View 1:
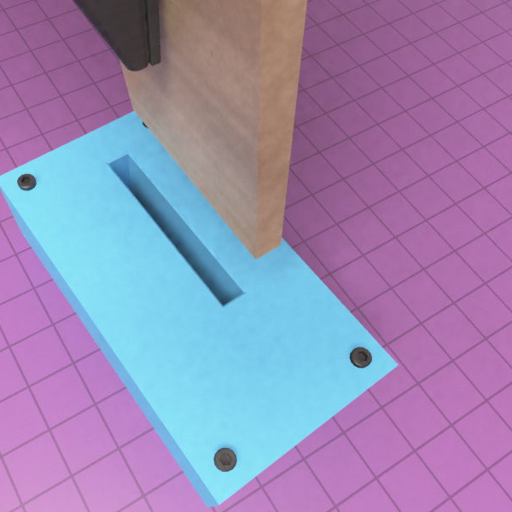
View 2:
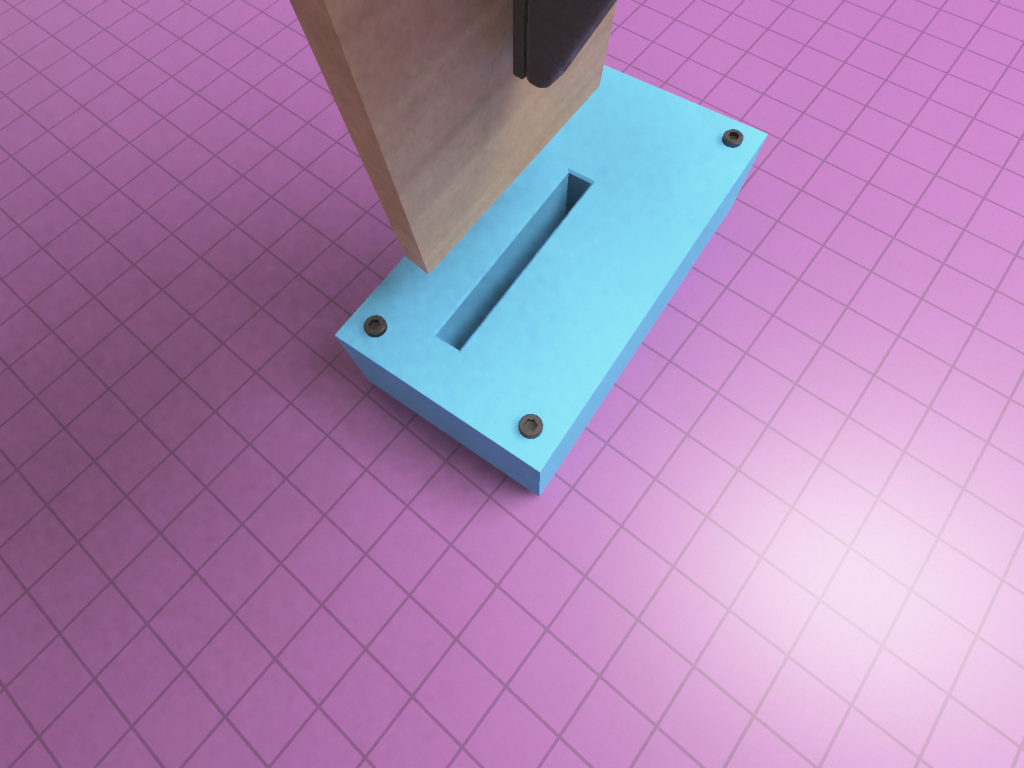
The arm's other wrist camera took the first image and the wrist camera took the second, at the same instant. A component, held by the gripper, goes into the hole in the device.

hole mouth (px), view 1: (172,223)
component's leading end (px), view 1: (199,171)
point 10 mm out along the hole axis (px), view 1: (173,194)
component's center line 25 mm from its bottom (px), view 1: (182,48)
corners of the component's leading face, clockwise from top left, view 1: (133,110), (154,99), (280,245), (255,260)
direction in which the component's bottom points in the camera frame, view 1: [0.14, 0.41, 0.90]
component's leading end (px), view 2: (505,168)
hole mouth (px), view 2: (517,253)
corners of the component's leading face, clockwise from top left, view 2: (576,71), (599,87), (428,275), (405,256)
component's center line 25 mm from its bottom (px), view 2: (502,47)
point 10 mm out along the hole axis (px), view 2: (515,220)
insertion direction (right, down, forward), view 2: [0.05, 0.39, 0.92]
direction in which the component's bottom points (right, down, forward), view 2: [0.01, 0.22, 0.97]
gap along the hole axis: 0.0176 m
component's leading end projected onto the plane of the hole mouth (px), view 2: (510,234)
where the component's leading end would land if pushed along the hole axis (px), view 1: (193,224)
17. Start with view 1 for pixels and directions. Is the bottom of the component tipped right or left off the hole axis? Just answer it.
right
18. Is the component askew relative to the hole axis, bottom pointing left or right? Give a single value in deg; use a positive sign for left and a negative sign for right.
-10
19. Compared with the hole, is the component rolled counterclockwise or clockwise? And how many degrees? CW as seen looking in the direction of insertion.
clockwise, 5°
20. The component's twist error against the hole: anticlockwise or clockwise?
The twist error is clockwise.
